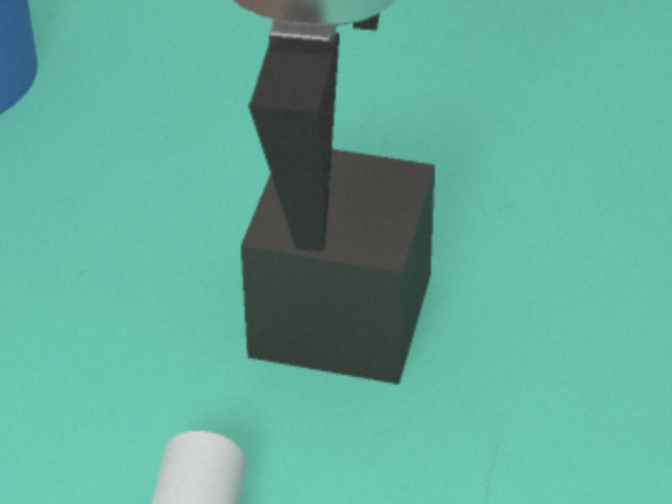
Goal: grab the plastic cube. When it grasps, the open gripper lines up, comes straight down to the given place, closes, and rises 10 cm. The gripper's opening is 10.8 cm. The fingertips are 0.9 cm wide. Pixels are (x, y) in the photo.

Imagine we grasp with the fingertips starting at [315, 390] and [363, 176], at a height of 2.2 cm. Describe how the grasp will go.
It's held firmly, and lifts cleanly.
